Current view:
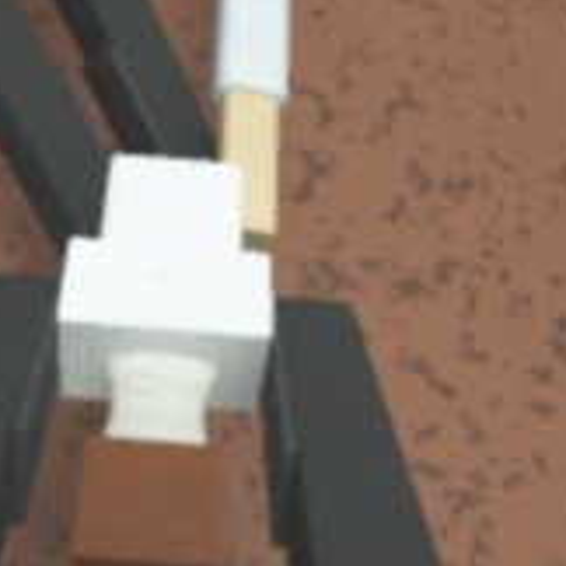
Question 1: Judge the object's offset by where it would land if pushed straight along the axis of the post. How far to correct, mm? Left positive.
-10.0 mm
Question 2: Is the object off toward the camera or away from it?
toward
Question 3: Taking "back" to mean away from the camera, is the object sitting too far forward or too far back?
too far forward
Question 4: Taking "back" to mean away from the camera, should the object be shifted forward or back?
back
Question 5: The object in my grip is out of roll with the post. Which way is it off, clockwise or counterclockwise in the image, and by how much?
Counterclockwise, by 11.3°.
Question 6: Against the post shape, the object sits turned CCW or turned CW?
CCW
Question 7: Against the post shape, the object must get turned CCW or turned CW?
CW
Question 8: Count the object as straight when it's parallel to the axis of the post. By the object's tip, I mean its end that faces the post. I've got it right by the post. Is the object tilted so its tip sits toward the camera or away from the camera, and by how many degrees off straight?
Tip away from the camera, 9.8°
